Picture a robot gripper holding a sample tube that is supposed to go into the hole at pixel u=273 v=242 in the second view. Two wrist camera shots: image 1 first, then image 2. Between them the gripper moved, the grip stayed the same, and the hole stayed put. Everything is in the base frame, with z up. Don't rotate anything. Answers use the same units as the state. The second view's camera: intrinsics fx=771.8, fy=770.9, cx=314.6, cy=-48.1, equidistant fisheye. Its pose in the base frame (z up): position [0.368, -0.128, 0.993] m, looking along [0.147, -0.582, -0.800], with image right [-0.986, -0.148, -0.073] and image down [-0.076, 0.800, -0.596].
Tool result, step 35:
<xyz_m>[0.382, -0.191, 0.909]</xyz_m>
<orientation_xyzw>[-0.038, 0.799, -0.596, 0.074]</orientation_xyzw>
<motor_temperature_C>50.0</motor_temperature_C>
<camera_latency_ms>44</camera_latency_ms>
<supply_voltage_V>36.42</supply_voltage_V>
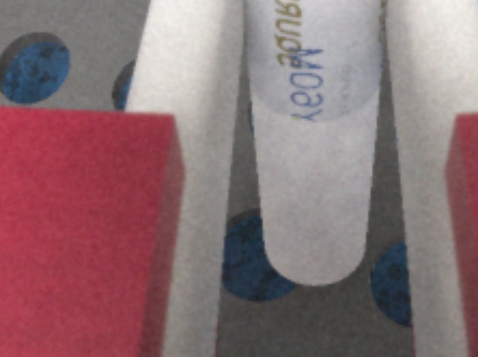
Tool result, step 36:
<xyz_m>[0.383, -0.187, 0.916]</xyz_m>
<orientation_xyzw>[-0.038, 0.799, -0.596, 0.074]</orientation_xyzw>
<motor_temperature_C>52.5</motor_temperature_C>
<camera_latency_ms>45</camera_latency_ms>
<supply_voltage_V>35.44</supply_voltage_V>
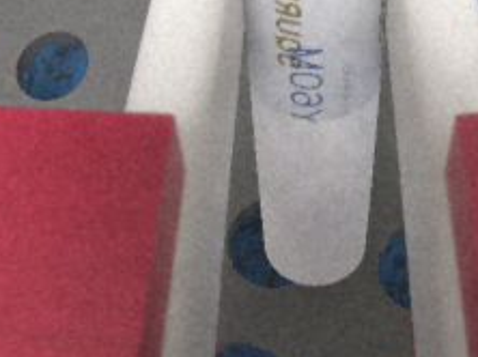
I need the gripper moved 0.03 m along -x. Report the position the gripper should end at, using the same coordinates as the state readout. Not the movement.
[0.353, -0.187, 0.916]
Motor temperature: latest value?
52.5 C
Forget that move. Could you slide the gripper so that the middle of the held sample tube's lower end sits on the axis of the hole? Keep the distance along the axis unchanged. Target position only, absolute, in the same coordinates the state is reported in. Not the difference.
[0.392, -0.189, 0.916]
